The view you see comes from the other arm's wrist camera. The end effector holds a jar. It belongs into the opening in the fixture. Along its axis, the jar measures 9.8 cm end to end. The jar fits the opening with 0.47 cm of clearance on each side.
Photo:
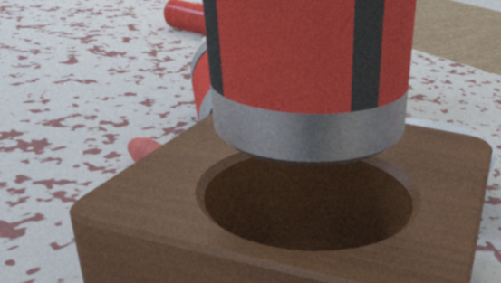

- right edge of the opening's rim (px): (412, 193)
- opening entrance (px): (311, 188)
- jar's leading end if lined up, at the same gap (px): (314, 126)
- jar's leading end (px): (311, 129)
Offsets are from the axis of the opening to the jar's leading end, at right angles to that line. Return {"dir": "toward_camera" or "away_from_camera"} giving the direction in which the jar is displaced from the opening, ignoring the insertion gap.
{"dir": "toward_camera"}
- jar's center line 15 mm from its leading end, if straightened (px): (313, 70)
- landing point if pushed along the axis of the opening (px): (308, 192)
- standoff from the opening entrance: 18 mm
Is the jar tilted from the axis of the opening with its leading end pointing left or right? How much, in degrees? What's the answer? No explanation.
2° right
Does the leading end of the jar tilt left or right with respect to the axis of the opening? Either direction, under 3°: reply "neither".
neither
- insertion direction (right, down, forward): [-0.10, 0.86, 0.50]
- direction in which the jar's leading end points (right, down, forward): [-0.06, 0.86, 0.50]
